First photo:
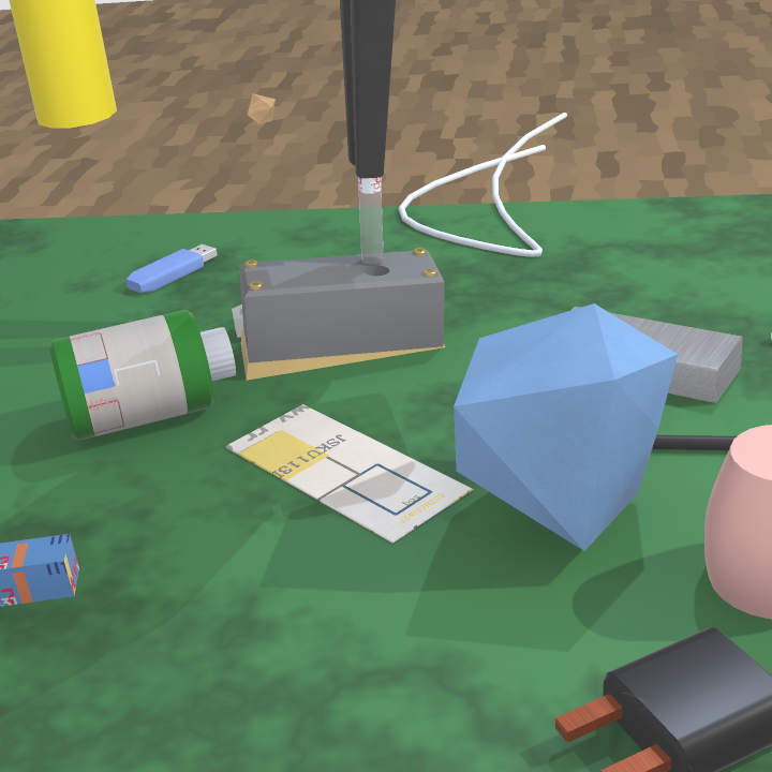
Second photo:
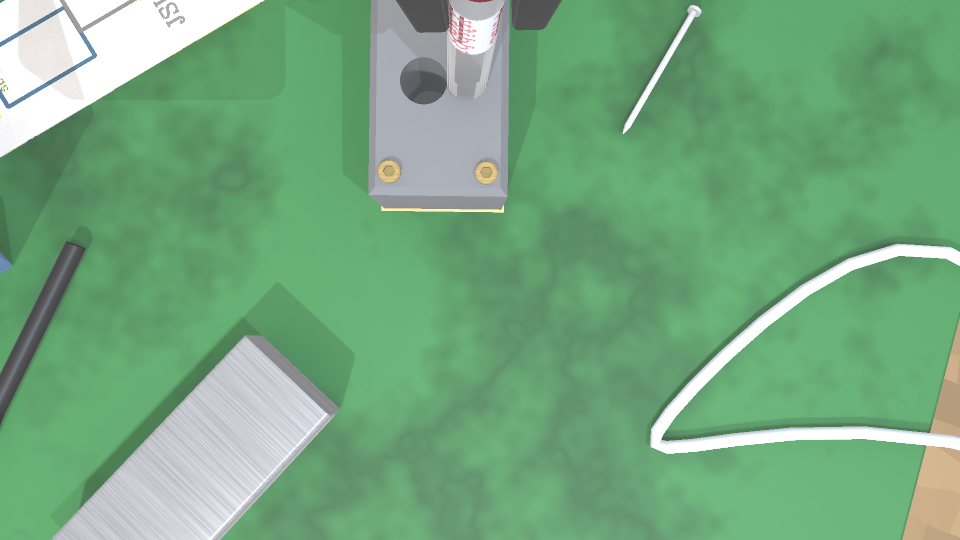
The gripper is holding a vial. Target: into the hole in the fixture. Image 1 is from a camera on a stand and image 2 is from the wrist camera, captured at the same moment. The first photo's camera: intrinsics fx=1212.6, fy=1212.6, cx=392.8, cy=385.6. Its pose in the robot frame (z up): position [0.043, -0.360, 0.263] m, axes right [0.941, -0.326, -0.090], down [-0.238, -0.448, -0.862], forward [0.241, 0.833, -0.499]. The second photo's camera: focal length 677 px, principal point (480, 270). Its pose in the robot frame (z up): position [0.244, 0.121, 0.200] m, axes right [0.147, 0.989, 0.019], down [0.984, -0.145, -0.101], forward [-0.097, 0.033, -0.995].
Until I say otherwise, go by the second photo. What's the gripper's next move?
Swing the vial's rear end 2.2 degrees left, pivoting on its leading end. Move the vial 11 mm left and 1 mm away from the camera. Then slide it straight in.
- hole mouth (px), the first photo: (376, 270)
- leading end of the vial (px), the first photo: (372, 260)
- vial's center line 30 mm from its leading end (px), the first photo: (370, 197)
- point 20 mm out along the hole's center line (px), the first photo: (376, 228)
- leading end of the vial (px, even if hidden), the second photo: (466, 81)
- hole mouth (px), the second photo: (423, 80)
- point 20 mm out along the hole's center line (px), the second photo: (417, 54)
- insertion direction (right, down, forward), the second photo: [-0.02, 0.01, 1.00]
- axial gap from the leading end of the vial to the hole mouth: 0 mm
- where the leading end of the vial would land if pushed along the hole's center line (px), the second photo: (466, 81)
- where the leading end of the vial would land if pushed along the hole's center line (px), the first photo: (372, 261)

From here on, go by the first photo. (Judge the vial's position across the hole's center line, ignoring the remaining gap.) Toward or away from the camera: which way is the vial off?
Away from the camera

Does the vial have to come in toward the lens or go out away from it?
in
